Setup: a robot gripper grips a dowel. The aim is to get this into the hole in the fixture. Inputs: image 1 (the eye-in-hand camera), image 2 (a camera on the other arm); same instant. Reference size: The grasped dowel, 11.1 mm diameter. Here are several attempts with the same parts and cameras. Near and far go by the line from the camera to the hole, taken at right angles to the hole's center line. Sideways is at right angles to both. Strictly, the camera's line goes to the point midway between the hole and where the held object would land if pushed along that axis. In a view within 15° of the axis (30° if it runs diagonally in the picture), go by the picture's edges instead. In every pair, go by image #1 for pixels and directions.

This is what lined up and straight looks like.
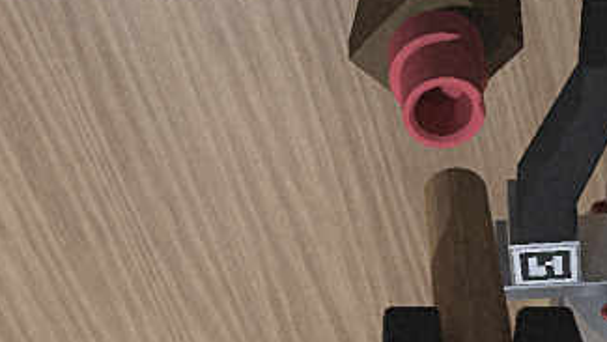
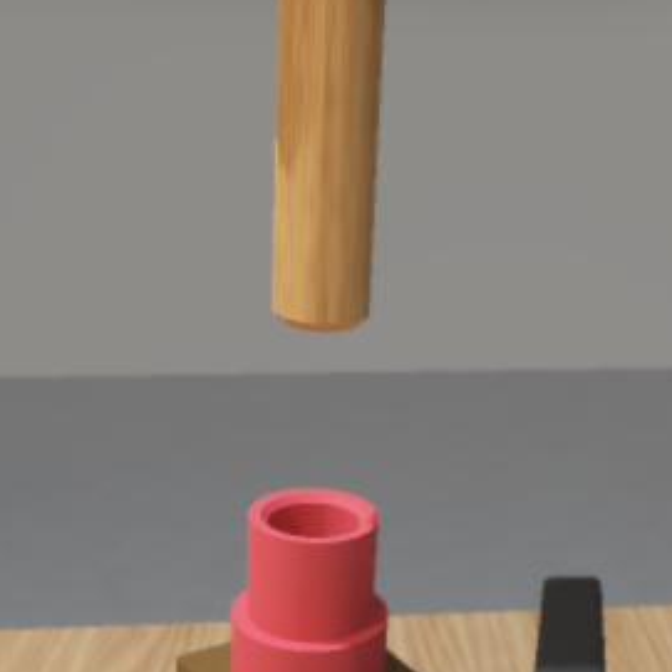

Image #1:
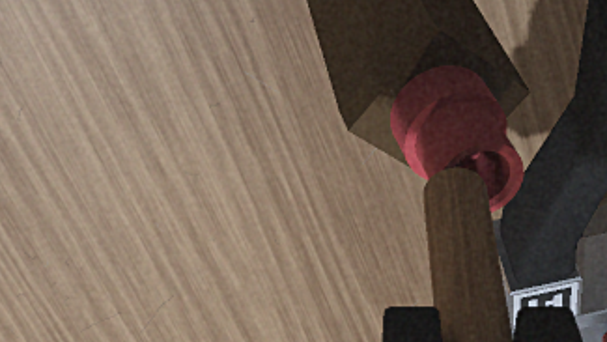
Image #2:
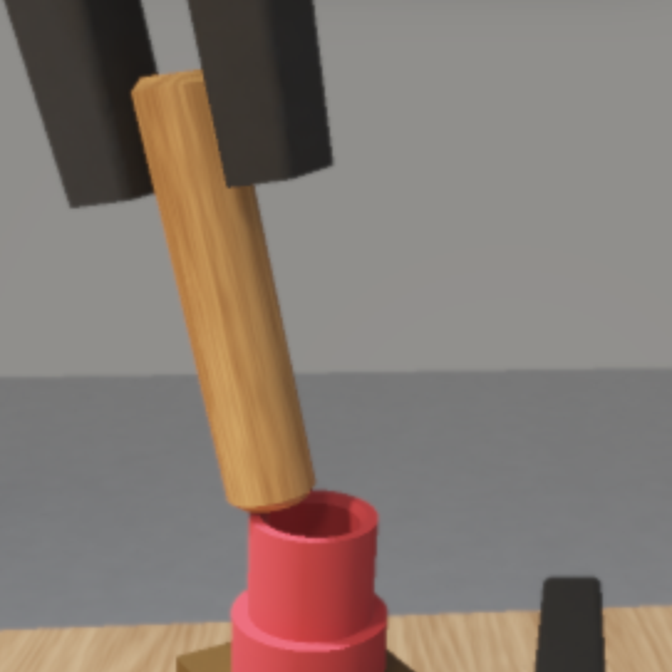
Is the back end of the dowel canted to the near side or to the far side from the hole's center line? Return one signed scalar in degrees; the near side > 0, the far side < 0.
7
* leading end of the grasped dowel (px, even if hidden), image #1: [454, 189]
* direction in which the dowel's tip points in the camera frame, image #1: [0.02, -0.61, 0.79]

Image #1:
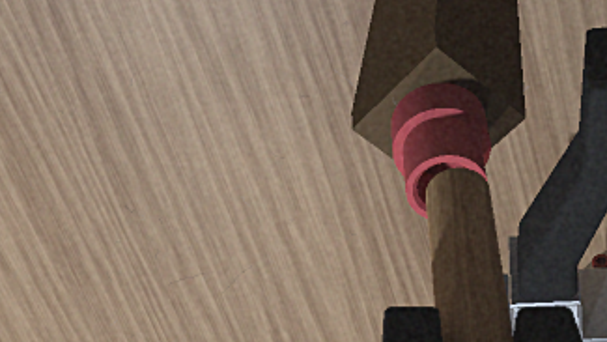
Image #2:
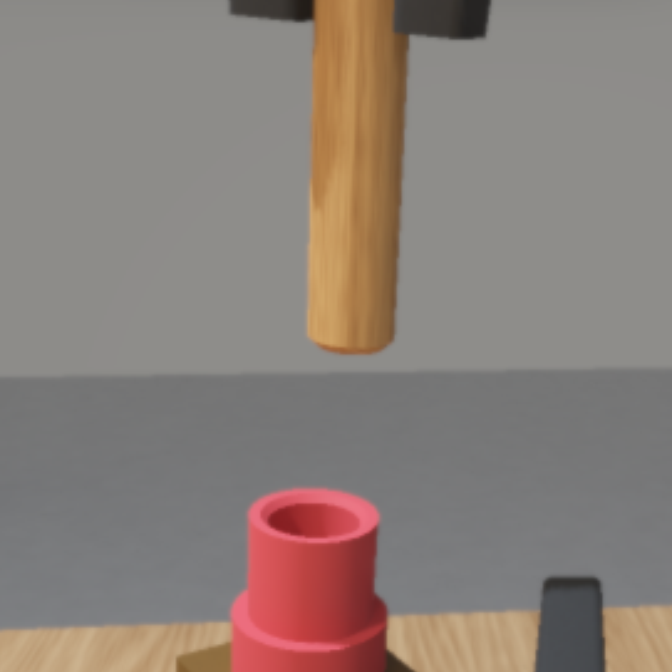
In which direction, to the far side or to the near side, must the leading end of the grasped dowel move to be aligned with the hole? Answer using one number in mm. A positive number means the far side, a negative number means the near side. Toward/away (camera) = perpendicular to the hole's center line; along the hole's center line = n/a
13.1
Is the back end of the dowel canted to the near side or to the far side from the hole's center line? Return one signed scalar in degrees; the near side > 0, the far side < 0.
0
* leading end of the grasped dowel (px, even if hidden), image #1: [457, 189]
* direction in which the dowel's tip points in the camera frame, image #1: [0.03, -0.61, 0.79]

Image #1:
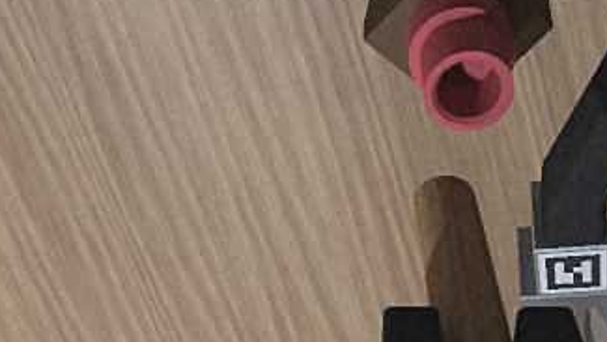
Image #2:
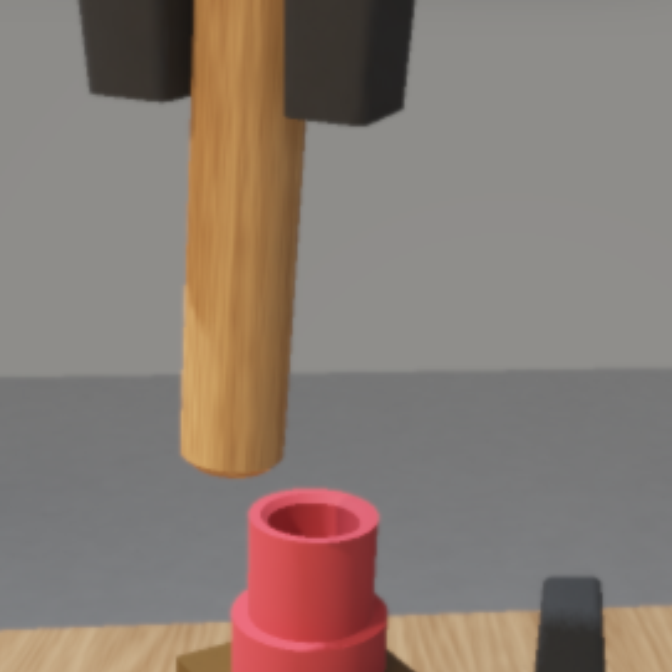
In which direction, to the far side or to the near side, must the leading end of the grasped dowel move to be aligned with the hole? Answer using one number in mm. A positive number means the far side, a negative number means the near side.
-13.4
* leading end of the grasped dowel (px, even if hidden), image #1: [443, 198]
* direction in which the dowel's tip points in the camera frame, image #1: [-0.02, -0.57, 0.82]

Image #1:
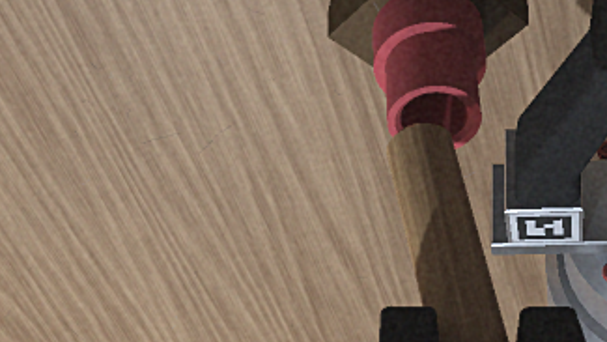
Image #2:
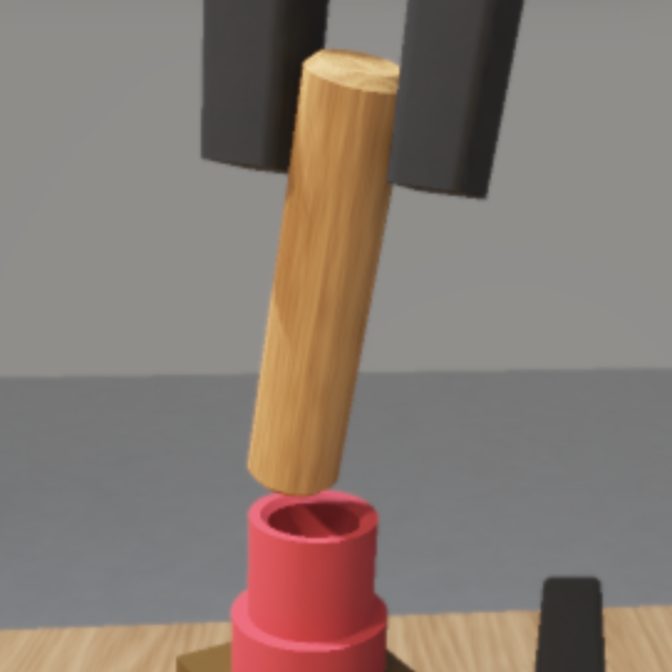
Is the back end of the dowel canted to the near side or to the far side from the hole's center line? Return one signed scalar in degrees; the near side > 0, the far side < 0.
-8
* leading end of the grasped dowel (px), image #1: [417, 139]
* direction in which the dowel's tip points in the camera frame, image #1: [-0.15, -0.82, 0.55]

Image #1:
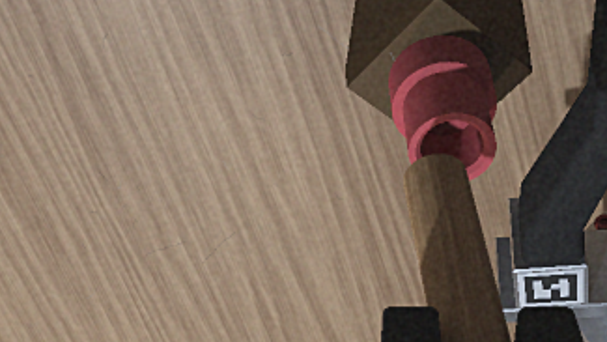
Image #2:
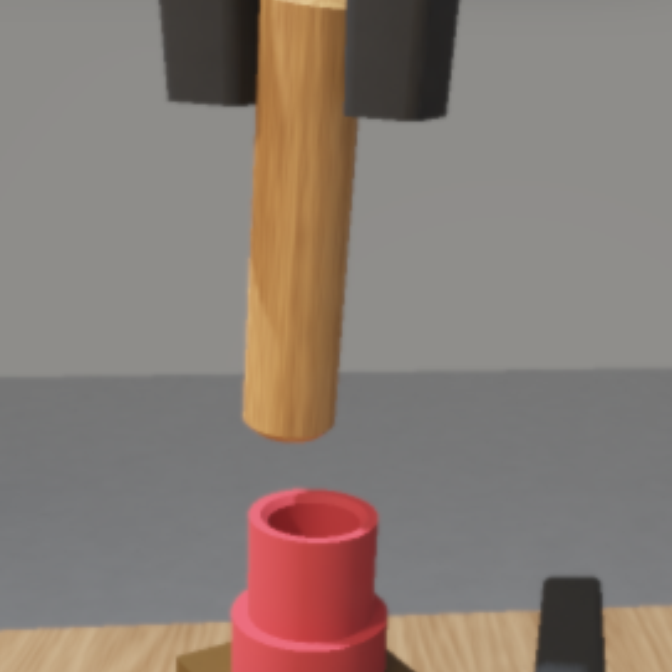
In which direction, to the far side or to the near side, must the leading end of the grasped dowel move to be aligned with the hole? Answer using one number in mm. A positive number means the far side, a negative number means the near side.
3.1
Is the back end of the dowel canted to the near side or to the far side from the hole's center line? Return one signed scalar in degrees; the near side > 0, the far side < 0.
-4
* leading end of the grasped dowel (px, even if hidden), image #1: [433, 174]
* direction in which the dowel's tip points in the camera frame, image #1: [-0.07, -0.68, 0.73]
